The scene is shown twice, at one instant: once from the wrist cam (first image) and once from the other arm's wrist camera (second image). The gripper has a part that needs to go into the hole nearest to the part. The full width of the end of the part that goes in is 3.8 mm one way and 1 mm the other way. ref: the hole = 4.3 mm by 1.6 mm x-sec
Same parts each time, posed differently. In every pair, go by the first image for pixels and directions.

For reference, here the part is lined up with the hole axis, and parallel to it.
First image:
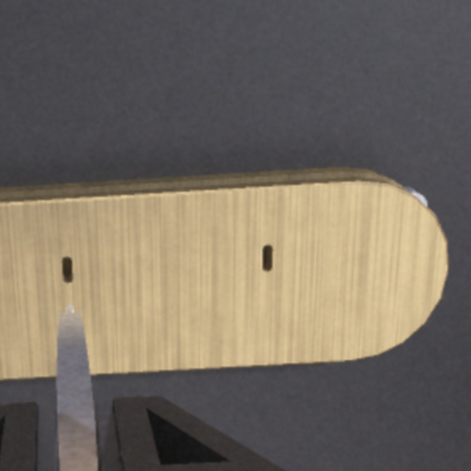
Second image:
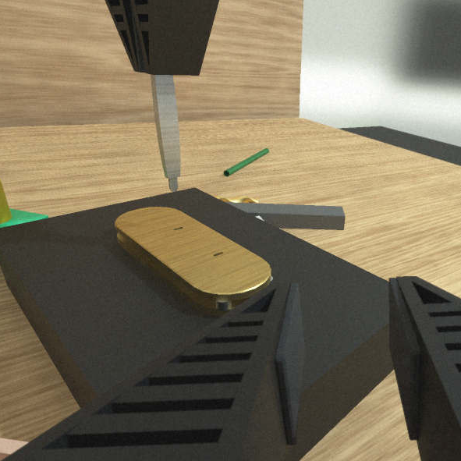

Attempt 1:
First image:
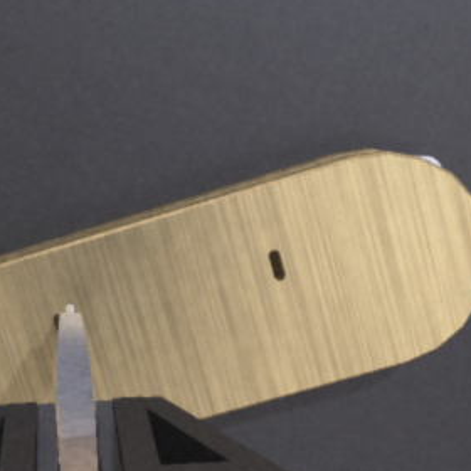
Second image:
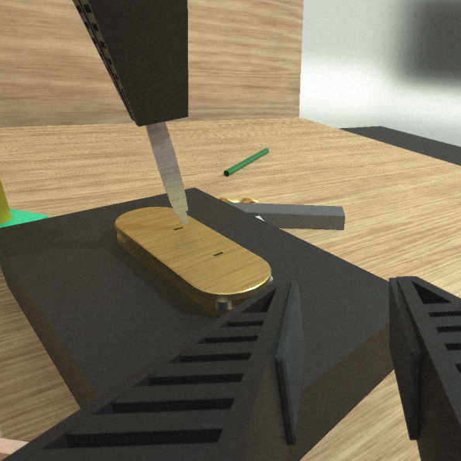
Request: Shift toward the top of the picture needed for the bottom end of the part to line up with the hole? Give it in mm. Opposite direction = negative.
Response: -2.8
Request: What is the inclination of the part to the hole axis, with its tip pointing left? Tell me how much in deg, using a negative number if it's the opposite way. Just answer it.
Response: 3
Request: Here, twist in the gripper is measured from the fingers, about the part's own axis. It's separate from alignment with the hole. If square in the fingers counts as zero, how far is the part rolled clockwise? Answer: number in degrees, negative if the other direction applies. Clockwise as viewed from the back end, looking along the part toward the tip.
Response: 1
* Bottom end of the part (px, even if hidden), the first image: (69, 312)
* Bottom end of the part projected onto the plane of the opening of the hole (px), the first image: (70, 309)

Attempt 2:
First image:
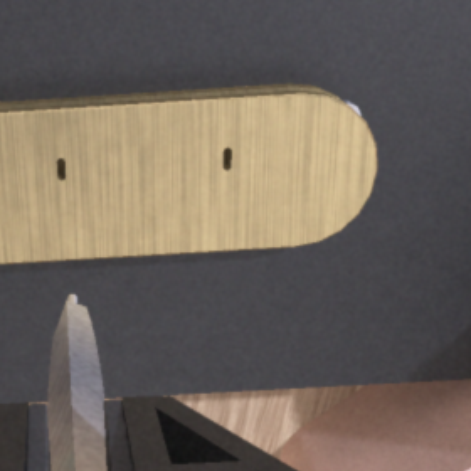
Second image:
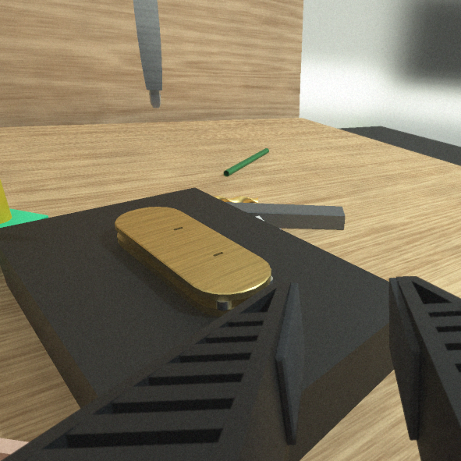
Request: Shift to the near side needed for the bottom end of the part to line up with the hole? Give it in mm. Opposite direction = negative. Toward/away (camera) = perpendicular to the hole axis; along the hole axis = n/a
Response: 3.5
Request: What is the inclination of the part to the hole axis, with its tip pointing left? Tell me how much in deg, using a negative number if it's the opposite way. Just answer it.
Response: 0
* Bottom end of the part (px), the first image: (68, 301)
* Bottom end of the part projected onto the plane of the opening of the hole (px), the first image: (62, 187)

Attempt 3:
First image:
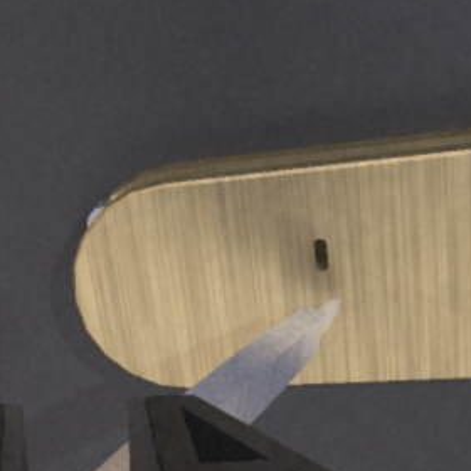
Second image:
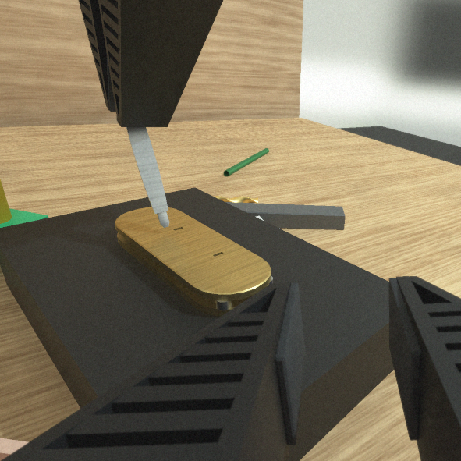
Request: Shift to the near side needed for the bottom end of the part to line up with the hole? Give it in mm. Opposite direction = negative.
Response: 5.7
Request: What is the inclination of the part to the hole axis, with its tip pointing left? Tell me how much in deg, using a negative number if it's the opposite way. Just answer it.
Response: -26
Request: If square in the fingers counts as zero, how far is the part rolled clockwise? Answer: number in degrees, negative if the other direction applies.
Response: 9
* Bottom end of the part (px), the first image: (336, 307)
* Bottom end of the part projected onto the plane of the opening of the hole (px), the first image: (335, 297)
